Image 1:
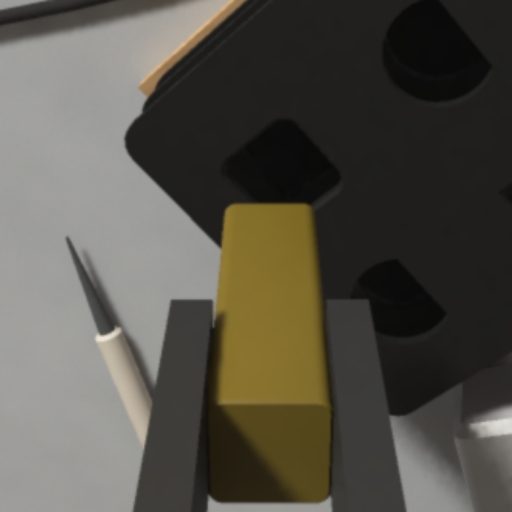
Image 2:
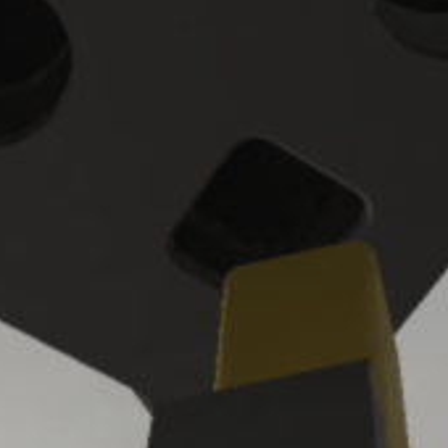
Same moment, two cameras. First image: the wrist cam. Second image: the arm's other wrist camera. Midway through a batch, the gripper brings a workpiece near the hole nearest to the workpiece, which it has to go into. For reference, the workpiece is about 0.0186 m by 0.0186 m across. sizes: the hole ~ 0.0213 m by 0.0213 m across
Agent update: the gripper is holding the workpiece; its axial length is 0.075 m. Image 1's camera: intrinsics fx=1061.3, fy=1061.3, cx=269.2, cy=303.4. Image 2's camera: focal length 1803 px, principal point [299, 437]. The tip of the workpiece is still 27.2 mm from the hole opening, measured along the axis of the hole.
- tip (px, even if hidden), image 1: [269, 244]
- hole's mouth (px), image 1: [282, 175]
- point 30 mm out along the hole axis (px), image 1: [265, 236]
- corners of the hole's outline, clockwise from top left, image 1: [217, 169], [285, 114], [347, 182], [279, 233]
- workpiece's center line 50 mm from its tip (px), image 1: [269, 366]
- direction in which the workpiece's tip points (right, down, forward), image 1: [0.00, -0.46, 0.89]
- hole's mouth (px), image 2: [269, 230]
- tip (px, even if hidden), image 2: [313, 320]
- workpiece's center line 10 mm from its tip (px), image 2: [313, 355]
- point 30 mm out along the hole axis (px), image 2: [290, 342]
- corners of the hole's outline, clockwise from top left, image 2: [248, 130], [378, 207], [289, 323], [161, 252]
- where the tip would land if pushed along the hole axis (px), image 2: [292, 220]
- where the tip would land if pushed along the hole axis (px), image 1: [284, 189]

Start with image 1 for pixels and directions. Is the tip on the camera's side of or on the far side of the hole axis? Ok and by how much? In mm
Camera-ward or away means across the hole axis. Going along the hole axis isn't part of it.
far side, 3 mm

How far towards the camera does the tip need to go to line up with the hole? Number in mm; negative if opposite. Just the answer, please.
3

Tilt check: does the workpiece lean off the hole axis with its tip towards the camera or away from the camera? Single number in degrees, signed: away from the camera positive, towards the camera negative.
6

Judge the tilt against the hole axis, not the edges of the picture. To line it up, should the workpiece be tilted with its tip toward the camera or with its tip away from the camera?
Tilt it 6° with its tip toward the camera.

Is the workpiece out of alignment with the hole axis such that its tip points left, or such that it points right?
left

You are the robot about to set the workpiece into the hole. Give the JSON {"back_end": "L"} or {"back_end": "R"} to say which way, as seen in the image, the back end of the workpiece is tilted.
{"back_end": "R"}

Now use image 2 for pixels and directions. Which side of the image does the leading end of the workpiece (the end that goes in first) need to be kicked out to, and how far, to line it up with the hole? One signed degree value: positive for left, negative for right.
4°

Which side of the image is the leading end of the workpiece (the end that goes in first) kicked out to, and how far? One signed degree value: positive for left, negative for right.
-4°
